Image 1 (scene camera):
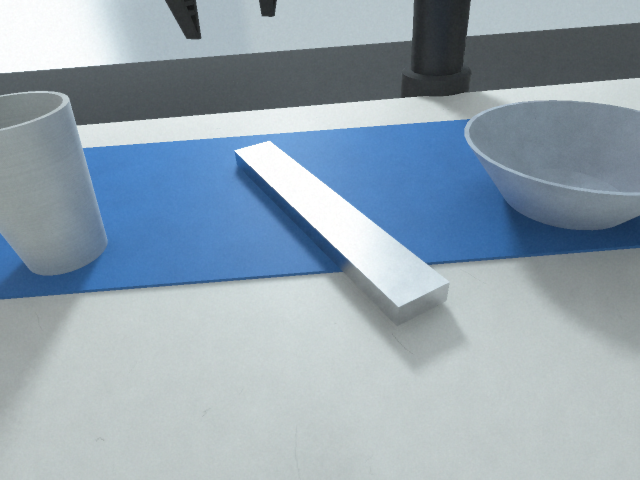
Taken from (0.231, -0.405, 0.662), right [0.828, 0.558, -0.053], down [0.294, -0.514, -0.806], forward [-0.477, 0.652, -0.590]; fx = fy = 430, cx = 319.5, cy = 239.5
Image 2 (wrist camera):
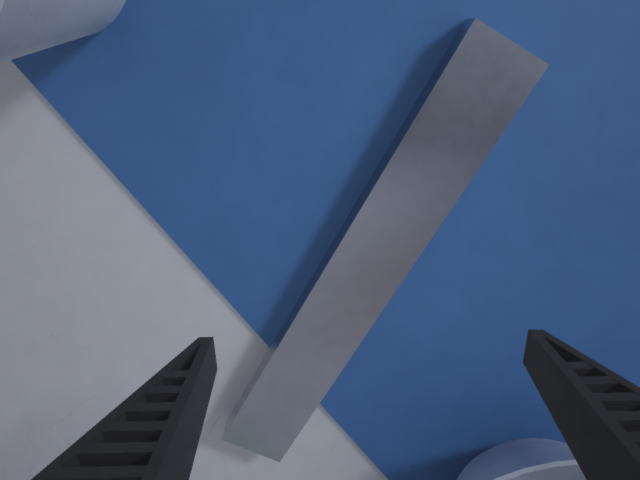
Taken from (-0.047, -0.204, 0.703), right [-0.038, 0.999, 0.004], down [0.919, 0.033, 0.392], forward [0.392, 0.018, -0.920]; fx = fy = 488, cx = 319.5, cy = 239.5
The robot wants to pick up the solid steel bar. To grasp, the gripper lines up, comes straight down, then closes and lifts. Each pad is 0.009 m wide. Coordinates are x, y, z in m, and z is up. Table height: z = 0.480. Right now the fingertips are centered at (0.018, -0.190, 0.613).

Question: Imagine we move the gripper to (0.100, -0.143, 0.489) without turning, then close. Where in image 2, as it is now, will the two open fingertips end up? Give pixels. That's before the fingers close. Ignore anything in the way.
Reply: (356, 341) and (487, 338)

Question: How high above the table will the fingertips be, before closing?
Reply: 0.009 m

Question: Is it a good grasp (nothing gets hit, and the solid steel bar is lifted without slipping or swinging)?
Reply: No
